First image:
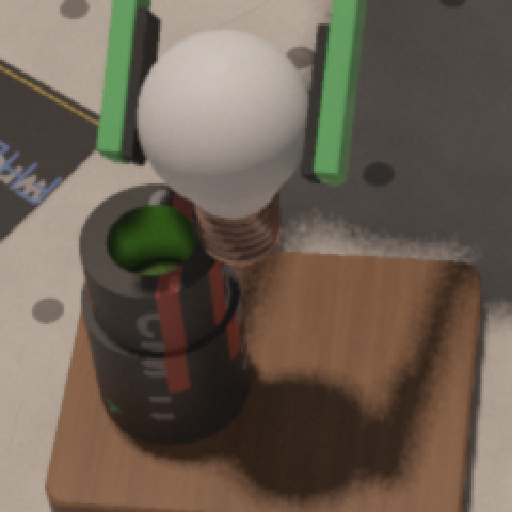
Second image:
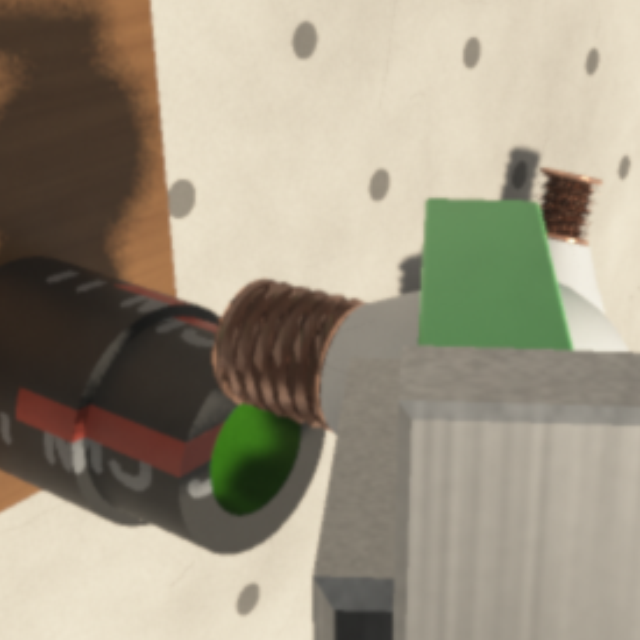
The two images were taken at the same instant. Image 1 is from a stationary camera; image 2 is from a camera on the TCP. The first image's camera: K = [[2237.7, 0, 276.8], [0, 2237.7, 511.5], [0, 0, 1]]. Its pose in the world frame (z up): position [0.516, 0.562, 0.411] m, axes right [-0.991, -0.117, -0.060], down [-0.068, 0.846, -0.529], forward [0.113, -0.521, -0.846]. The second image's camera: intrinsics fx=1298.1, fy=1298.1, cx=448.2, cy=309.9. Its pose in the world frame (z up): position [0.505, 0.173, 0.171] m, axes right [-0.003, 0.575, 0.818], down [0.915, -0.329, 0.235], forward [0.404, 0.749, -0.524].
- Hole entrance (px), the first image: (151, 239)
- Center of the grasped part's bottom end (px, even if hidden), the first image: (240, 232)
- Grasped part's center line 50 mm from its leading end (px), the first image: (217, 73)
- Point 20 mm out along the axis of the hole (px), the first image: (139, 174)
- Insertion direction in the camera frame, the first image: [0.06, 0.53, 0.85]
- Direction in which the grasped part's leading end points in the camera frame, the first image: [0.07, 0.46, 0.88]
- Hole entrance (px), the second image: (257, 452)
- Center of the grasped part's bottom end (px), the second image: (251, 339)
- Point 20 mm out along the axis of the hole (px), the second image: (373, 497)
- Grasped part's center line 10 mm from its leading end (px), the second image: (314, 356)
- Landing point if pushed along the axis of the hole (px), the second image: (241, 336)
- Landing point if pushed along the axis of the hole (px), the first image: (241, 238)
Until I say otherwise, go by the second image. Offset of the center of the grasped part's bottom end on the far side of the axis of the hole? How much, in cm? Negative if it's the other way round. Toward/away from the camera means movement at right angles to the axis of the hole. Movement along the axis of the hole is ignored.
-1.20
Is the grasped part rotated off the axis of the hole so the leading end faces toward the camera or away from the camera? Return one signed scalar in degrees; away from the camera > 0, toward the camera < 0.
-4
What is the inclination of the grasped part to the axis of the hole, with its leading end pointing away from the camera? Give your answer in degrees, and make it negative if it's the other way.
-4
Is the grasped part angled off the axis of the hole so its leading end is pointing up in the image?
No
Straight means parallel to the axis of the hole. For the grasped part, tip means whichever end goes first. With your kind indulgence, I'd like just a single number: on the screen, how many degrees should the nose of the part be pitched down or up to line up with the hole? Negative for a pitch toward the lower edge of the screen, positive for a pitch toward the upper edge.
+3°
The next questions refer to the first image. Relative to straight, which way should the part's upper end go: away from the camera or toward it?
Its upper end should go away from the camera.
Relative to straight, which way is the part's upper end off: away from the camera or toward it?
Its upper end is off toward the camera.
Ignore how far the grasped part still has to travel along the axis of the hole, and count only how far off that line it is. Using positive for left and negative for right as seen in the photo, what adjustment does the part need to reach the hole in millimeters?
+18.0 mm
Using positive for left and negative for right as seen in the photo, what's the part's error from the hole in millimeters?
-18.0 mm
